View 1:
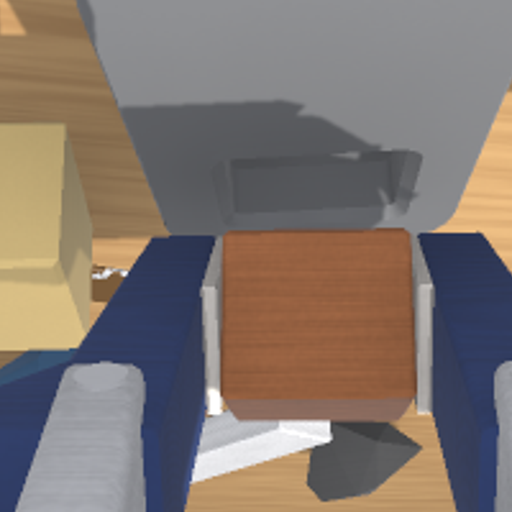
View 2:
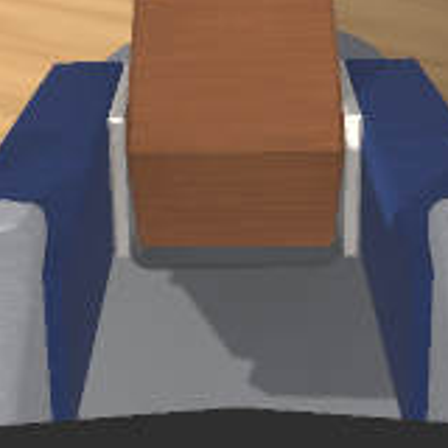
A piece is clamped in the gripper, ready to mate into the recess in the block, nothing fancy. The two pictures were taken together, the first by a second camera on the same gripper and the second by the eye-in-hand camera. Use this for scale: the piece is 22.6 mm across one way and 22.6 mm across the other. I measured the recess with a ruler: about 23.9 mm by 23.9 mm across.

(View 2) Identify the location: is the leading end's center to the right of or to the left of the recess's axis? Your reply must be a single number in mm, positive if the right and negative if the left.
+0.1
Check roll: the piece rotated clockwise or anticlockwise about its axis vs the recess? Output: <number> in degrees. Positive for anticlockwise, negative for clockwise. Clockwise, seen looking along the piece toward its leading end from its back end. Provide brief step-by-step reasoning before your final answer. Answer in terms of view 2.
Across its leading end, its midline runs from (147, 167) to (323, 166)
Matched to the recess, that would run from (147, 166) to (323, 167)
So it's rolled about 1° anticlockwise
Final answer: +1
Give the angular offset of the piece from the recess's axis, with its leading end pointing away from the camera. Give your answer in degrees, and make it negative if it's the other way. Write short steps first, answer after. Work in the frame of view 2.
If it were straight, the piece would be seen about 33° from end-on
It's seen about 34° from end-on
Its back end leans 34 - 33 = 1° further from the camera, so its leading end points nearer to the camera
Final answer: -1
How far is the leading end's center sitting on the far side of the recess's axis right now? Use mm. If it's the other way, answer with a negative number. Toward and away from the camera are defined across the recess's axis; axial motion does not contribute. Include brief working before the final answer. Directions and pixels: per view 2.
View 2: leading end at (235, 167), recess at (235, 175)
View 1: leading end at (316, 253), recess at (315, 192)
Let g be the gap along the axis, d the offset away from view 2's camera, and s the offset to the right in view 2
s ≈ 0.1 mm
In view 2 it looks 1.0 mm out along the axis: 0.54 g + 0.84 d = 1.0
In view 1 it looks 7.9 mm out along the axis: 0.94 g + 0.35 d + 0.02 s = 7.9
Solving: g = 10.5 mm, d = -5.5 mm
Final answer: -5.5
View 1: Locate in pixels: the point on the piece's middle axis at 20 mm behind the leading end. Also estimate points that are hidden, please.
(318, 408)
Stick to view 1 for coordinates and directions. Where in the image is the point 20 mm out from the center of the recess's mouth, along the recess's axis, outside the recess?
(325, 334)
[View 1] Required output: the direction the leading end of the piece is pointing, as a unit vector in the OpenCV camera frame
[0.00, -0.96, 0.29]
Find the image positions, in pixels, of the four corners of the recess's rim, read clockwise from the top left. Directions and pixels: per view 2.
(149, 103), (323, 99), (331, 254), (139, 258)
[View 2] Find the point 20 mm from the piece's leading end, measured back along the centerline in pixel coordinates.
(234, 63)
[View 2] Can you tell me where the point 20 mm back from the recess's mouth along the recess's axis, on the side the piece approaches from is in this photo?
(225, 83)
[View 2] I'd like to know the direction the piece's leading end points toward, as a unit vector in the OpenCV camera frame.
[0.03, 0.64, 0.77]
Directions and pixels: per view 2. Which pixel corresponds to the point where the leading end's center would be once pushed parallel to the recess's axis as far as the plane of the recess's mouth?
(240, 211)
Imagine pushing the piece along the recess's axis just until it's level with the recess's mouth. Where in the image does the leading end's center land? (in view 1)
(311, 178)
